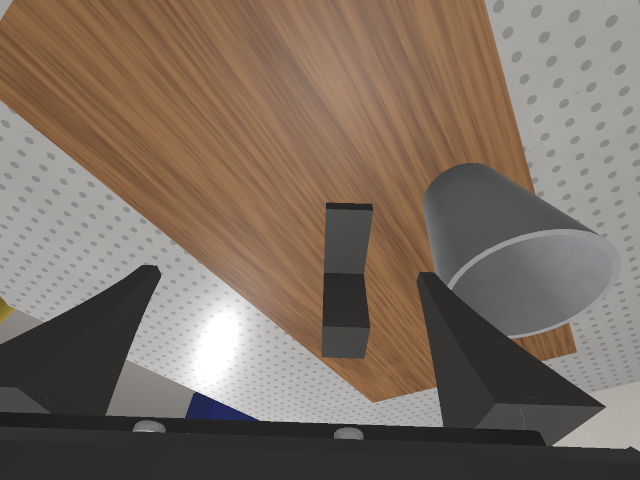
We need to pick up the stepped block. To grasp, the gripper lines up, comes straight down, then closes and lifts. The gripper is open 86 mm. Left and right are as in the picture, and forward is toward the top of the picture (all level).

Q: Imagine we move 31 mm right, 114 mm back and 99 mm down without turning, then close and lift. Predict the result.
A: The fingers miss it, and close on air.

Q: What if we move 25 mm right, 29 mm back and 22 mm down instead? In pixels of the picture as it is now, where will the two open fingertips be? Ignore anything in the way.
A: (256, 283) and (448, 288)

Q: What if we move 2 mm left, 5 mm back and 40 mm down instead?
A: (198, 214) and (389, 219)

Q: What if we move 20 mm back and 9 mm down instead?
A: (185, 290) and (402, 296)

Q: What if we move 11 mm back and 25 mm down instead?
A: (194, 247) and (398, 252)

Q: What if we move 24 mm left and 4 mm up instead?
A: (80, 277) and (345, 284)

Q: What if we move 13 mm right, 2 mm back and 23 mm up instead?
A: (168, 336) and (482, 345)

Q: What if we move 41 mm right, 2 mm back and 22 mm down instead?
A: (290, 236) and (511, 241)

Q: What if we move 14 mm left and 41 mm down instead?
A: (170, 204) and (364, 208)
